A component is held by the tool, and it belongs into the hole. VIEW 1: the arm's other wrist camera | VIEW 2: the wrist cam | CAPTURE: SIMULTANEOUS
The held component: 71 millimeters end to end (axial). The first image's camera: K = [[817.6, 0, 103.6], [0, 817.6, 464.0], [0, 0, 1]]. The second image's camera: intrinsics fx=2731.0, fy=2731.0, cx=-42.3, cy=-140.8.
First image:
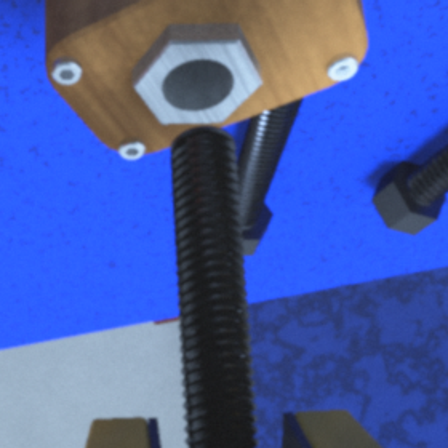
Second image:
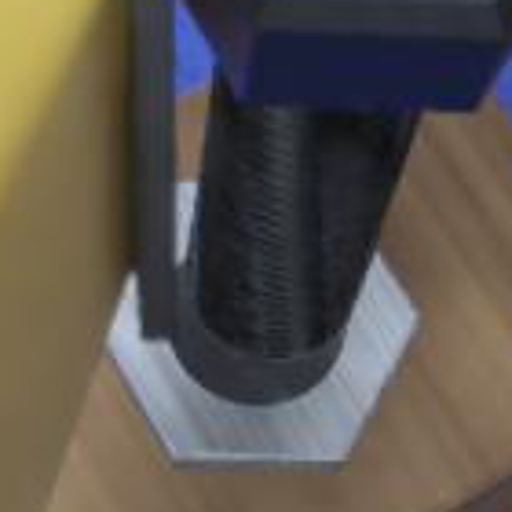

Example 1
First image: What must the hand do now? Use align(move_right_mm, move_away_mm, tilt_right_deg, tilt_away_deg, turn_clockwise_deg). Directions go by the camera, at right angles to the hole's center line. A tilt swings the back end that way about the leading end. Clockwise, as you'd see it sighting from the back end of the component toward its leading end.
align(0.0, 1.1, 0, -1, 0)
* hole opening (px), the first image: [197, 86]
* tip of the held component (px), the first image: [202, 145]
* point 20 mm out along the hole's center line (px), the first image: [204, 179]
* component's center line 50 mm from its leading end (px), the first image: [219, 411]
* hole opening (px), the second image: [255, 314]
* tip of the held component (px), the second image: [271, 279]
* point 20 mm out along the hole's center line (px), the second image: [274, 238]
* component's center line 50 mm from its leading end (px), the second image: [338, 4]
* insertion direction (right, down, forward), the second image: [0.04, 0.40, 0.91]
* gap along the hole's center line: 14 mm
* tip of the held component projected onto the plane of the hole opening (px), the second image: [258, 329]
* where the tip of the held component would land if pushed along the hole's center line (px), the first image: [197, 81]
